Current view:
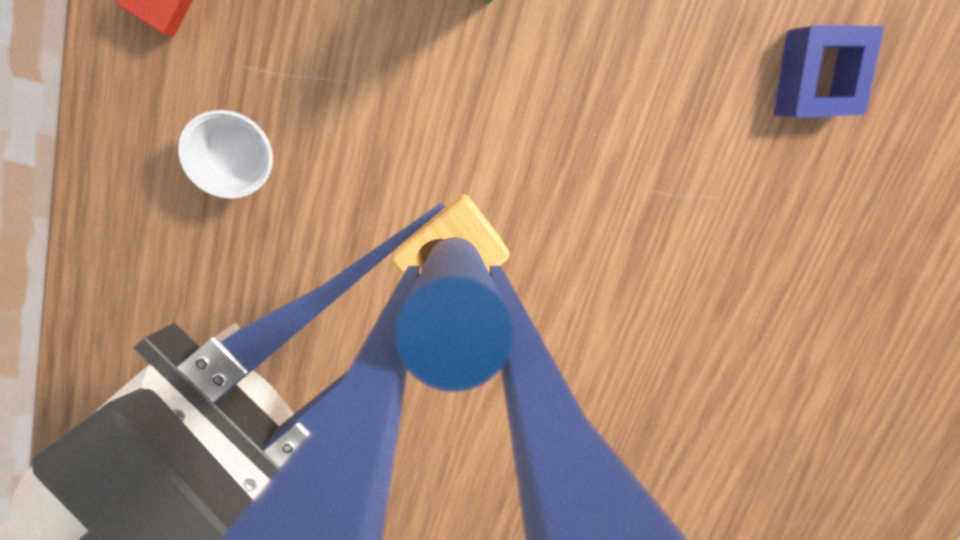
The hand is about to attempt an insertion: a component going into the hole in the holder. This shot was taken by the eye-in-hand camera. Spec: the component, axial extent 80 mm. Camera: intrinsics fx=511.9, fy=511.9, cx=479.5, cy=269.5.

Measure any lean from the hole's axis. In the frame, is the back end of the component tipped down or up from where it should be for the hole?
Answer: up
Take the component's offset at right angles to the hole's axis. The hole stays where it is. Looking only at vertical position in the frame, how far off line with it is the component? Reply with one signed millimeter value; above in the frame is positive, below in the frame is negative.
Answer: +2.6 mm
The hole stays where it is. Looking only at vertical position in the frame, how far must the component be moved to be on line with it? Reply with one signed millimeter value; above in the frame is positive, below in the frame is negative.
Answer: -2.6 mm
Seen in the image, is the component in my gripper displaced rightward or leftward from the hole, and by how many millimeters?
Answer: Rightward, 4.7 mm
